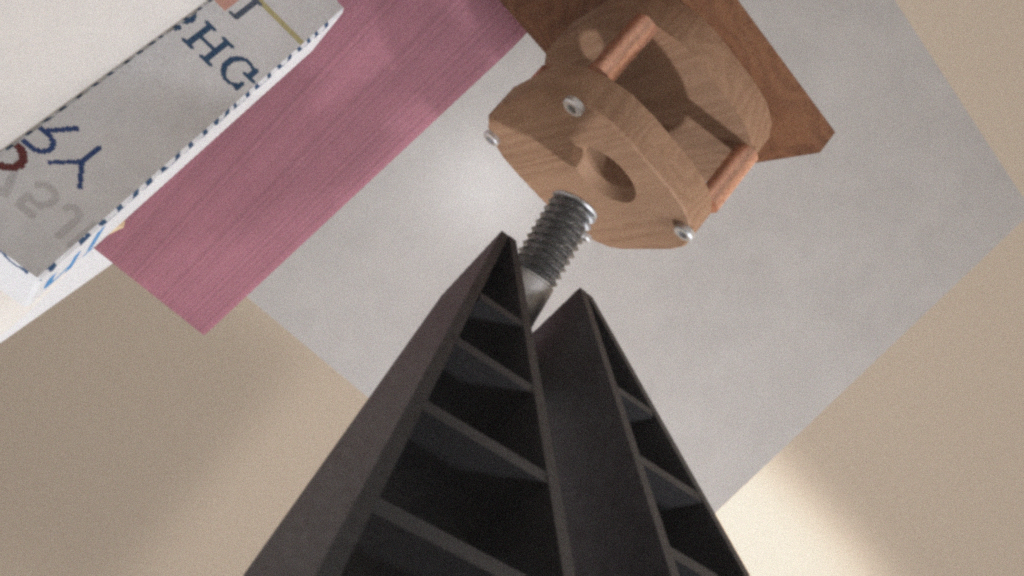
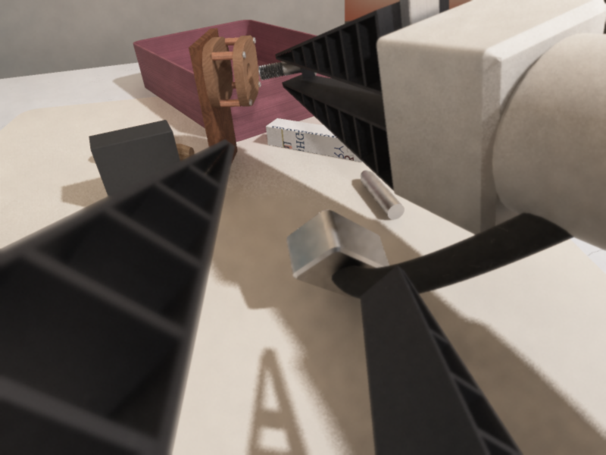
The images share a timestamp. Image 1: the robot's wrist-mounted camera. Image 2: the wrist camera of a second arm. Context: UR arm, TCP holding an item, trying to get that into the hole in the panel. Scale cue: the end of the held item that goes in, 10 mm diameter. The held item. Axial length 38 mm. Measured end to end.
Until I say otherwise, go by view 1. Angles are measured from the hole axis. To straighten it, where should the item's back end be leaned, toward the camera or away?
It should be leaned toward the camera.

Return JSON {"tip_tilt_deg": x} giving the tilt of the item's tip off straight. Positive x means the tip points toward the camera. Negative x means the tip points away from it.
{"tip_tilt_deg": 3}

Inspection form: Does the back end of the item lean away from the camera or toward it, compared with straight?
The back end leans 3° away from the camera.

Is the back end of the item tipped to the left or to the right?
right

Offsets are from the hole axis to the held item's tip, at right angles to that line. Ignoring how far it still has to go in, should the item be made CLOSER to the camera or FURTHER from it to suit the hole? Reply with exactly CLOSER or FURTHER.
CLOSER

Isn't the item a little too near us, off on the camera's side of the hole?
No

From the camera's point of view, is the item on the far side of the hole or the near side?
The far side
